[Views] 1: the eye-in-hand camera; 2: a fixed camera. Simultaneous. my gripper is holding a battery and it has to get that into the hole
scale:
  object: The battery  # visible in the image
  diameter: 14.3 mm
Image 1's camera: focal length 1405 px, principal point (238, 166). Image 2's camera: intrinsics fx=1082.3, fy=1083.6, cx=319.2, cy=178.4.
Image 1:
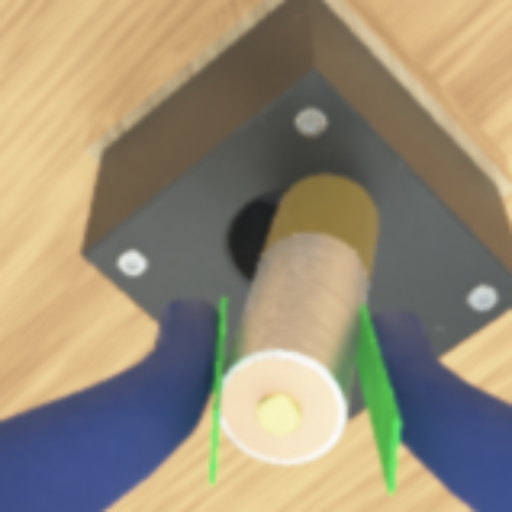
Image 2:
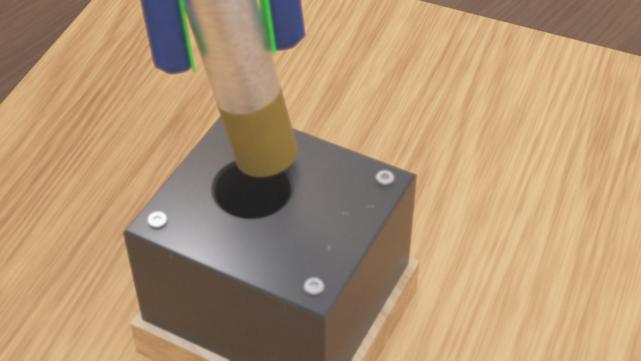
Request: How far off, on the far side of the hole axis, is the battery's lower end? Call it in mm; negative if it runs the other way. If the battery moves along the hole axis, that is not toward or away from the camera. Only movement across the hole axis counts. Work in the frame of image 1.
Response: -5.3

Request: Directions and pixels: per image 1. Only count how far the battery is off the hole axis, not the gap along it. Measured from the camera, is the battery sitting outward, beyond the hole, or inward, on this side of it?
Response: Inward

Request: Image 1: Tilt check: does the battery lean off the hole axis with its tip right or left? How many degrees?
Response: 8° right

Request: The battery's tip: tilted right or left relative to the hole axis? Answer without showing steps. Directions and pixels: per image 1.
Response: Right

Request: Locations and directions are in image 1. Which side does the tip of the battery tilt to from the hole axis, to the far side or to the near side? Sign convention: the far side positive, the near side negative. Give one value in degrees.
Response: 6

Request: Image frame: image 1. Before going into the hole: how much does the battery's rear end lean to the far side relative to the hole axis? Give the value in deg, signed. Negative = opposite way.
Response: -6
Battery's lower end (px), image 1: (328, 220)
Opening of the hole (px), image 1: (288, 245)
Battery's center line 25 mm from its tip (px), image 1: (307, 302)
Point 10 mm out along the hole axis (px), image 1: (289, 282)
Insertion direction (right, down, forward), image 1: [0.01, -0.47, 0.88]
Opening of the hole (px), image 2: (252, 187)
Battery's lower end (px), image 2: (267, 155)
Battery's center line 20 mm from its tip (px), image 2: (246, 89)
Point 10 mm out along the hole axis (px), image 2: (250, 156)
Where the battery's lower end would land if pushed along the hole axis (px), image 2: (267, 163)
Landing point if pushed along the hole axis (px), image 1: (327, 210)
